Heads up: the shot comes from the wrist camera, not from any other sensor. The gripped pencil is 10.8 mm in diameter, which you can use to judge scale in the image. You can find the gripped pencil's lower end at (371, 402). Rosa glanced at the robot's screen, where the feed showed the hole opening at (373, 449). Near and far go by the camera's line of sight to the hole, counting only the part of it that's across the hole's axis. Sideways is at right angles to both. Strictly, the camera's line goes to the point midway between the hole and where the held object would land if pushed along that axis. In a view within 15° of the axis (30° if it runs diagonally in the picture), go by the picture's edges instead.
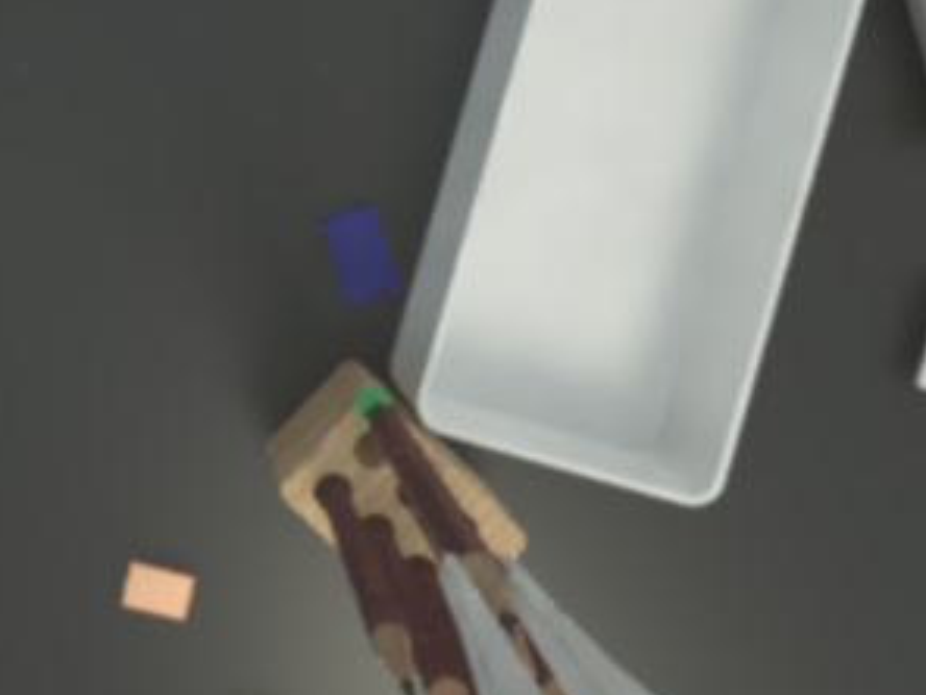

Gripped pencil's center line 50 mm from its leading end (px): (415, 473)
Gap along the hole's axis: 0.002 m
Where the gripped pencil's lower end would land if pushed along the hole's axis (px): (370, 400)
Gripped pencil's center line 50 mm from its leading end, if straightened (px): (415, 473)

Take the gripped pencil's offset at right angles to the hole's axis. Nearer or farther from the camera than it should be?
nearer

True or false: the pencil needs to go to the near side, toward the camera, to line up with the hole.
False
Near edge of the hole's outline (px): (363, 432)
